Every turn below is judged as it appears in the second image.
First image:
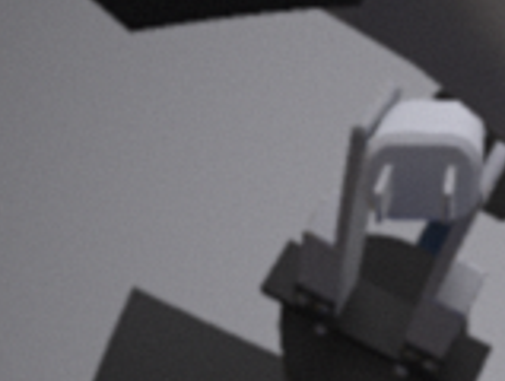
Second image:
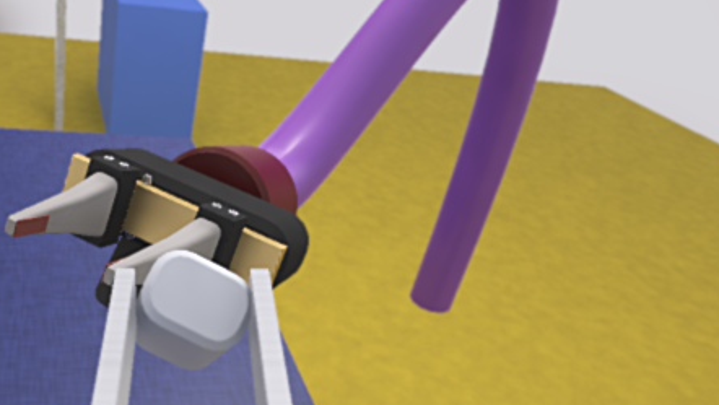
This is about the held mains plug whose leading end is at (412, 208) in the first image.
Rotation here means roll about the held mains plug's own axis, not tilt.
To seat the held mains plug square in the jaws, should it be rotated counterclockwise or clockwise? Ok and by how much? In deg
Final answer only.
Counterclockwise, 25°
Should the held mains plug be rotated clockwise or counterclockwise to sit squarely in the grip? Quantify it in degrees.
Counterclockwise, 25°
